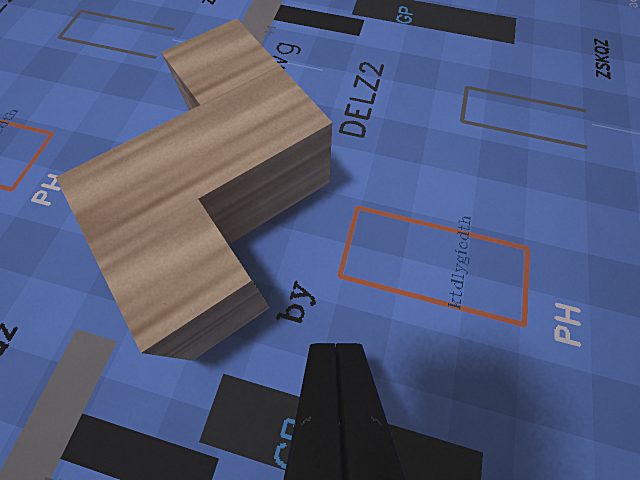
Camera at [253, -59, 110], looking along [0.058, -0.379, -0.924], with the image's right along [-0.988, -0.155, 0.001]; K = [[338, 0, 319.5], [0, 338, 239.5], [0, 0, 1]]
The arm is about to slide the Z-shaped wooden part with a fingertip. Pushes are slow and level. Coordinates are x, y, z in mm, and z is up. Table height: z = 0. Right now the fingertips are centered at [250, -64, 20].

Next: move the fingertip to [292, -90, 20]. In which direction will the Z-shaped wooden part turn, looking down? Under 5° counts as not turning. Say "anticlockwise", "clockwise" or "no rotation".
clockwise

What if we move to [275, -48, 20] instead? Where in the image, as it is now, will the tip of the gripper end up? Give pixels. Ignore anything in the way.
[225, 410]
